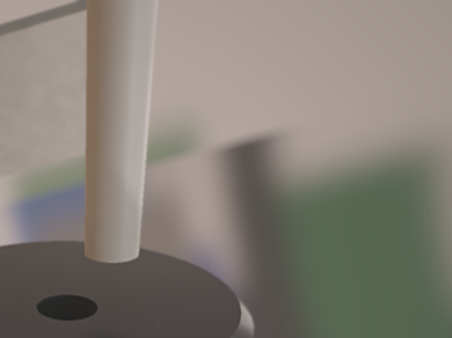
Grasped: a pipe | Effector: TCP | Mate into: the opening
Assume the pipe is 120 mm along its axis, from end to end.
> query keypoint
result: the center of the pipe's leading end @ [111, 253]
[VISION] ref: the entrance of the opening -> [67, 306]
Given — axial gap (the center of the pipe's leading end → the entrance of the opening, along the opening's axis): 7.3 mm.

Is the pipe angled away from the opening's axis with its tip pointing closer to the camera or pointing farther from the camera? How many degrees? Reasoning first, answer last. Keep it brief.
Tip at [111, 253]
20 mm back along its center line: [119, 71]
If it were straight, that would be at [124, 71]
The difference has a component of 0.3 px closer to the camera
At about 0.64 px/mm, that's 0.3 / 0.64 = 0.5 mm
Its rear end leans asin(0.5 / 20) = 1° that way, so its tip points farther from the camera
So: Farther, 1°
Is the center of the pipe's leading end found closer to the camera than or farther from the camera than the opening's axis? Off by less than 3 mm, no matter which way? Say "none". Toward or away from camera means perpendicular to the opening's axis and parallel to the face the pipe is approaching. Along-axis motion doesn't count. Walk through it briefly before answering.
Tip at [111, 253], opening at [67, 306]
Gap along the axis ≈ 7.3 mm
Pushed straight in, it lands at [107, 304]
Its miss has a component of 4.0 px farther from the camera
Scale that way ≈ 3.03 px/mm
Offset = 4.0 / 3.03 = 1.3 mm
So: none
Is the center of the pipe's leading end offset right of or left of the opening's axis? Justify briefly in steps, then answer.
Tip at [111, 253], opening at [67, 306]
Gap along the axis ≈ 7.3 mm
Pushed straight in, it lands at [107, 304]
Its miss has a component of 40.5 px right
Scale that way ≈ 7.27 px/mm
Offset = 40.5 / 7.27 = 5.6 mm
So: Right
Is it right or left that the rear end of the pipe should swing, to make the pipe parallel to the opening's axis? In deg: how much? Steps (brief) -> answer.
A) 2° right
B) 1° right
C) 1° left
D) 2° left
Tip at [111, 253]
20 mm back along its center line: [119, 71]
If it were straight, that would be at [124, 71]
The difference has a component of 5.5 px left
At about 9.43 px/mm, that's 5.5 / 9.43 = 0.6 mm
Its rear end leans asin(0.6 / 20) = 2° that way, so its tip points right
So: A
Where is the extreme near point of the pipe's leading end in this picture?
[112, 262]
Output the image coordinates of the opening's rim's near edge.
[65, 320]
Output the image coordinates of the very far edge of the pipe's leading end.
[110, 244]
